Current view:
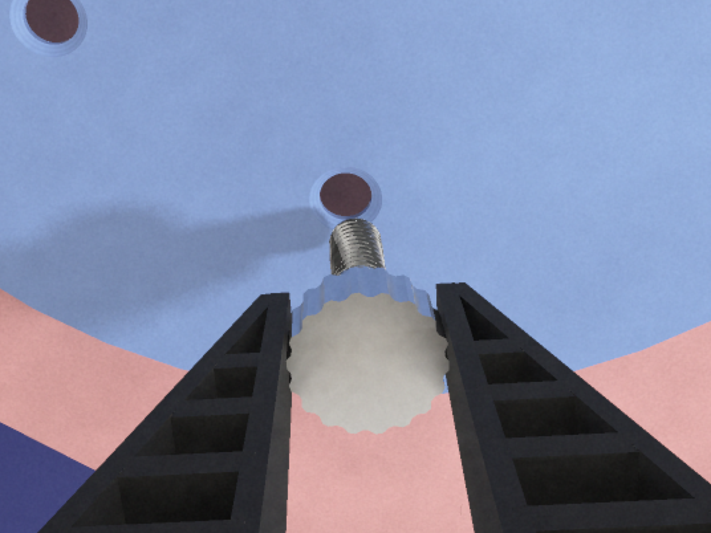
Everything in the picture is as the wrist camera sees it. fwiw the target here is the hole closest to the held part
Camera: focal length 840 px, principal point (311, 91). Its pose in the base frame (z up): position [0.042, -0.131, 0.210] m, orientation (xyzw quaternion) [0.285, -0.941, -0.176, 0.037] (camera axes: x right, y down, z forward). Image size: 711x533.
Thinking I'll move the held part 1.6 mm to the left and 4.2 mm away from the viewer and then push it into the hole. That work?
No. That move goes the wrong way. Swing the held part's rear end 4° away from the viewer, pivoting on its leading end. Shift the held part 1.6 mm to the left and 4.2 mm toward the viewer. Then push it straight in.

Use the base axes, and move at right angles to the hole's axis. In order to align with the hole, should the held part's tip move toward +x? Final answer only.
yes

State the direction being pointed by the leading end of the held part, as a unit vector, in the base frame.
[-0.01, 0.07, -1.00]

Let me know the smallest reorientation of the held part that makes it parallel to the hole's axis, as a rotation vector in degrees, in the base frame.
[-4, -1, 0]

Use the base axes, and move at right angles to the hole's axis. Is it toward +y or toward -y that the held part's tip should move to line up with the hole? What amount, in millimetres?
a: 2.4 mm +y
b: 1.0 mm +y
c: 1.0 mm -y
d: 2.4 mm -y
d

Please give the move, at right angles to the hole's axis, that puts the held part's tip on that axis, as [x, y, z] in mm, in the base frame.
[3.7, -2.4, 0.0]

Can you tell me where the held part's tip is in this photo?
(355, 240)

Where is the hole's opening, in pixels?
(345, 199)

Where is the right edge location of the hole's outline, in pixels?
(372, 199)

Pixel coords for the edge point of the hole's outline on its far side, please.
(346, 222)

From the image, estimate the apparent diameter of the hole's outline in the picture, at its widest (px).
53

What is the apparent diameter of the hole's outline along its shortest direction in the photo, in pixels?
47

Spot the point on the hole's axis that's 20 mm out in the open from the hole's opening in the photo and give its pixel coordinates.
(346, 253)

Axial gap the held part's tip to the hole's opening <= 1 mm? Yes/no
no

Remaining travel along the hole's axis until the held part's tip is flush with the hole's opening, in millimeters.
8.5 mm

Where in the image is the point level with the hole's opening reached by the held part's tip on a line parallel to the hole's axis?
(354, 218)
